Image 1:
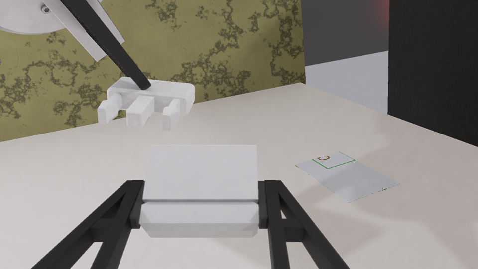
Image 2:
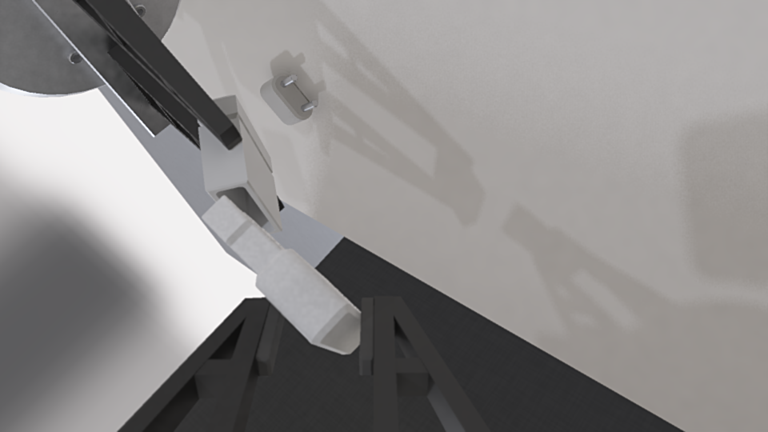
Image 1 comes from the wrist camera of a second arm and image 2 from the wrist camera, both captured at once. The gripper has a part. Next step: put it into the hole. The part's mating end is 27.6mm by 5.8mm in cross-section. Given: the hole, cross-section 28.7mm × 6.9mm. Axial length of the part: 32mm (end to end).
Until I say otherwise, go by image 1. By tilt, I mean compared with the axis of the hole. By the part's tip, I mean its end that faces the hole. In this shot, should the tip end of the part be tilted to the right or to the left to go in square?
It should be tilted to the right.
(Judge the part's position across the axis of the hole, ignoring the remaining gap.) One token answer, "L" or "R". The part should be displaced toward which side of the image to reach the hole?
R
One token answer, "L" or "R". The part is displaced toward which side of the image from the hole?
L
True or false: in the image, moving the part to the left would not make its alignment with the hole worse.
False
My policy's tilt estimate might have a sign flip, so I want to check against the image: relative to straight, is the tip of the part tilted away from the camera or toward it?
The tip is tilted toward the camera.
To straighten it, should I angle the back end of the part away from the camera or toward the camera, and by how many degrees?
Toward the camera, 32.2 degrees
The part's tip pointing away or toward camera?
toward
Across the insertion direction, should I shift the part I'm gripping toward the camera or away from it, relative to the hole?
I should shift it toward the camera.
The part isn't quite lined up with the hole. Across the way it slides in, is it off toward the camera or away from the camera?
away
